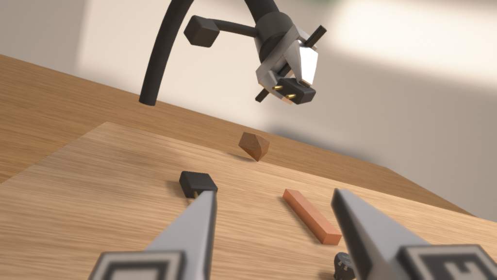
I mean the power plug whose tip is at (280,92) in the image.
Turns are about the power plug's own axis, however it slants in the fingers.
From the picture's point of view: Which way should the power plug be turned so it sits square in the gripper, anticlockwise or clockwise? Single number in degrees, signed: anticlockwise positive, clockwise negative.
-19

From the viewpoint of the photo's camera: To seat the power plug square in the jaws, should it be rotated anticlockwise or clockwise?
clockwise

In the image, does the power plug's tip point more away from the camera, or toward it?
toward
